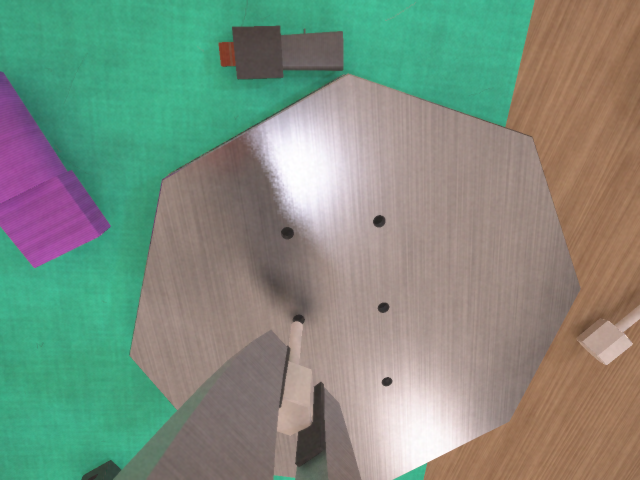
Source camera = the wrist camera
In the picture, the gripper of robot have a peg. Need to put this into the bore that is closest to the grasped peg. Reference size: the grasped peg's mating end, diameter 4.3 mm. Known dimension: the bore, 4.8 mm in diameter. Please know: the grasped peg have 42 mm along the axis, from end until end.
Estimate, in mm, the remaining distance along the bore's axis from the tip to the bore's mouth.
3.8 mm

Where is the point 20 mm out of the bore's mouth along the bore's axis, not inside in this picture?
(302, 349)

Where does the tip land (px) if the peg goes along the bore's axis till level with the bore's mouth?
(296, 320)

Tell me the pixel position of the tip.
(296, 326)

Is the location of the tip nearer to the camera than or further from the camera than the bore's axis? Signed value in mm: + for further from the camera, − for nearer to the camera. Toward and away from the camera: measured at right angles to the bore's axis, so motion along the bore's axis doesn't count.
0.3

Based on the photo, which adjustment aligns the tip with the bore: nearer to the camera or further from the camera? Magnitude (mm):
Nearer, 0.3 mm

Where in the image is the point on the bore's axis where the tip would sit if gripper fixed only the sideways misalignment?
(299, 325)

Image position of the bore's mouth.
(298, 320)

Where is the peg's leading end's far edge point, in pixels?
(297, 330)

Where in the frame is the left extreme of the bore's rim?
(292, 320)

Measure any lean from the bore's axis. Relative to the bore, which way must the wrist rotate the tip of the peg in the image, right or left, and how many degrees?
Left, 8 degrees

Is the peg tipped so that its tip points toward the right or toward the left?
Its tip points toward the right.

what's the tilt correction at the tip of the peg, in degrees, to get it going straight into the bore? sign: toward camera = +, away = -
-6°

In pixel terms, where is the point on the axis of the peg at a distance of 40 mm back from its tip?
(287, 411)

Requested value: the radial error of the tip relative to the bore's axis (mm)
1.0 mm
